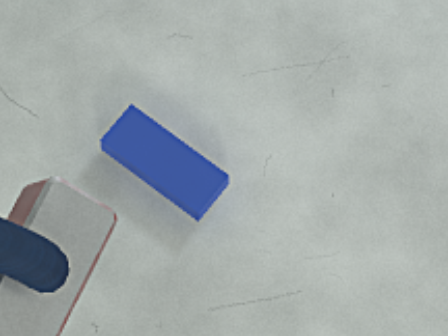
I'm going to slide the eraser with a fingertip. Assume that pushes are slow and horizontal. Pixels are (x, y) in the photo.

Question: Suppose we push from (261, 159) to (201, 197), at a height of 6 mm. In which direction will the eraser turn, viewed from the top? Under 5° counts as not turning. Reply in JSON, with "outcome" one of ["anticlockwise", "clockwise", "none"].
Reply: {"outcome": "clockwise"}

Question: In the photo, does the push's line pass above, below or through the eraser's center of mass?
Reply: Below it

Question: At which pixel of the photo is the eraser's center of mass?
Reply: (164, 162)

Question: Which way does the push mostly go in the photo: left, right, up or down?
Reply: left
